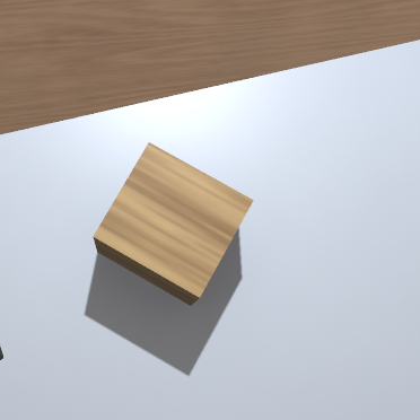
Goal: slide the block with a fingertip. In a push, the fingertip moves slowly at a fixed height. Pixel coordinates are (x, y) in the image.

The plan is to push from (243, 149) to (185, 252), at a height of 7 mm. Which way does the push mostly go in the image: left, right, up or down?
down

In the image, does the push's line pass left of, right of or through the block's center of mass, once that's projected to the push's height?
Right of it

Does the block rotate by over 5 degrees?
Yes
